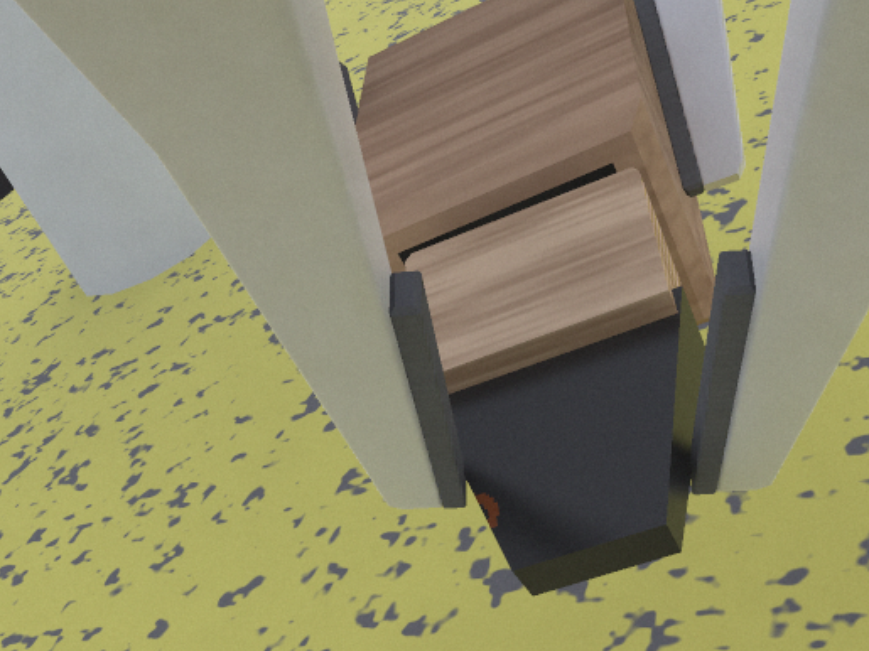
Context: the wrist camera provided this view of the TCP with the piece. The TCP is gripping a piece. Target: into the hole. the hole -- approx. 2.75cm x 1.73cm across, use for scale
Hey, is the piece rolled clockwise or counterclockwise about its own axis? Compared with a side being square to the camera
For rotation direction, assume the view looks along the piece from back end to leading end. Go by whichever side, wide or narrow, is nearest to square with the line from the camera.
counterclockwise

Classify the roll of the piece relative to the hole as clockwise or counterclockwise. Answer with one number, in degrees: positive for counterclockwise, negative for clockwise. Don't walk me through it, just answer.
-2

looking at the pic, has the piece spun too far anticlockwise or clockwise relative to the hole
clockwise

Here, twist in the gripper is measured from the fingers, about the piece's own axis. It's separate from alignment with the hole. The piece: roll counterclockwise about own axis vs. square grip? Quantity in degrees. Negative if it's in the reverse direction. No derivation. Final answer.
18

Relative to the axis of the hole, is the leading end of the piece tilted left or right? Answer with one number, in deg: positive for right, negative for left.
-6

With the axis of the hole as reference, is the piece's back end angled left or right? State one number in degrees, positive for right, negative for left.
6

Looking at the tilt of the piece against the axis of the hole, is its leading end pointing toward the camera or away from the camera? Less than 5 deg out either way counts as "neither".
toward

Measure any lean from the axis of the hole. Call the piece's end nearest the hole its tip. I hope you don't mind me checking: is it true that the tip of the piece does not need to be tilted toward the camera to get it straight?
Yes

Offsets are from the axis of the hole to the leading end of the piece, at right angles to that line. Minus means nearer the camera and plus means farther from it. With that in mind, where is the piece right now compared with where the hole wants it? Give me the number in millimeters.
-4 mm

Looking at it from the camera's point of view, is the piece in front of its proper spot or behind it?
front
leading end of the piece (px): (544, 261)
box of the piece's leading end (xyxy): [411, 167, 670, 343]
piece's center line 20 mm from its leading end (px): (567, 395)
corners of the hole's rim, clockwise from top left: (397, 253), (612, 162), (663, 285), (462, 362)
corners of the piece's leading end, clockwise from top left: (411, 253), (631, 167), (670, 269), (469, 343)
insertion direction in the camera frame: [-0.01, -0.73, 0.68]
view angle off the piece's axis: 44 deg
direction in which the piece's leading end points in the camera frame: [-0.12, -0.85, 0.51]
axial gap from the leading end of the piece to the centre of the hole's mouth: 5 mm
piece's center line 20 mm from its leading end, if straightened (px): (548, 366)
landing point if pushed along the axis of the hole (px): (543, 236)
